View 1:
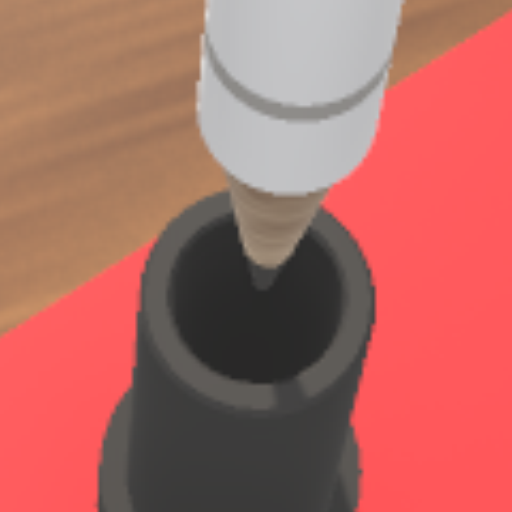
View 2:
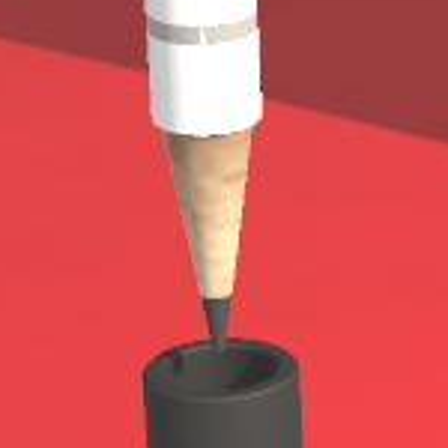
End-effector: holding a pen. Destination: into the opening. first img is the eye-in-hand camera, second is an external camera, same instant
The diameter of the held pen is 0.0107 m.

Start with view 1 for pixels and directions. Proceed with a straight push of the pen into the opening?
Yes. It's lined up and straight, so push it straight in.
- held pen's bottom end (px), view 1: (262,282)
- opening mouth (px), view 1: (258,296)
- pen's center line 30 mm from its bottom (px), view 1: (293,68)
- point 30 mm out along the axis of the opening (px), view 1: (291,87)
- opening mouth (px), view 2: (220,367)
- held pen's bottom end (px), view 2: (219,350)
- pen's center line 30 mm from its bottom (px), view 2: (204,67)
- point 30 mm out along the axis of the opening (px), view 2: (204,85)
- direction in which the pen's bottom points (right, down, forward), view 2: [0.00, 0.92, 0.40]
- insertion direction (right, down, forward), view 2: [0.00, 0.92, 0.40]
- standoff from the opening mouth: 2.0 mm
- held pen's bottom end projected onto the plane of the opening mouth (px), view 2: (220,367)
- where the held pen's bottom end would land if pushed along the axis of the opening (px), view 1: (260,294)
